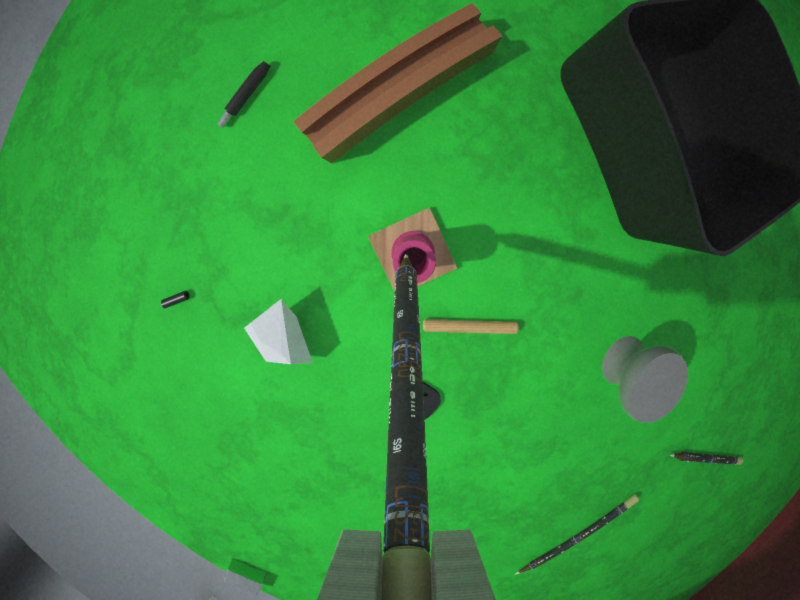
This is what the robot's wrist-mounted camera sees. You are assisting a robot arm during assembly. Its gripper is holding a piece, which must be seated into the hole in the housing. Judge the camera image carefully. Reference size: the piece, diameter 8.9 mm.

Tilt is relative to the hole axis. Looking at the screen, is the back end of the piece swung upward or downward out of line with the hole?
downward

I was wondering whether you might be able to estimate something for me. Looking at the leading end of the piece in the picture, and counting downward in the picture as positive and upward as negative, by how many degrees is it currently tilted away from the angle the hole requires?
-18°

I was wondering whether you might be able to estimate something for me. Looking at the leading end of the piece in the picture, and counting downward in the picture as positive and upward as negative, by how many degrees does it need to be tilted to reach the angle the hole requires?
+18°

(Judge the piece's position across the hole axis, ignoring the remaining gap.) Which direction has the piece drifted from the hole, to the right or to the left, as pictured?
It has drifted to the left.

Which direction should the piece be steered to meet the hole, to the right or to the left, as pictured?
It should be steered to the right.

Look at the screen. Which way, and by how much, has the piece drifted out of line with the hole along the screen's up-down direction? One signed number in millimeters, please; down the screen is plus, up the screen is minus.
-3.7 mm
